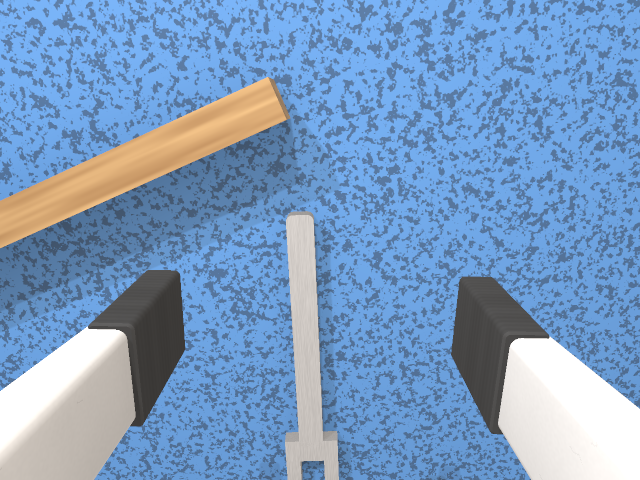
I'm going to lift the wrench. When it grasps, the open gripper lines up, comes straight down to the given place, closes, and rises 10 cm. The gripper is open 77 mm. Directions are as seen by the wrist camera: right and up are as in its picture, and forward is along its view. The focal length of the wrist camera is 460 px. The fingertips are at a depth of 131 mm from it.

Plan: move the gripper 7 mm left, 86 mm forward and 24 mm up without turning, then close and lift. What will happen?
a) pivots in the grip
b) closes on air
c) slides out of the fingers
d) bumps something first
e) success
b

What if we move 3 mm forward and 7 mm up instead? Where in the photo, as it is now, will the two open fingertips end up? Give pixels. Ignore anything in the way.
[186, 285] and [451, 290]

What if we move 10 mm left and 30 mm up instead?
[148, 205] and [419, 211]
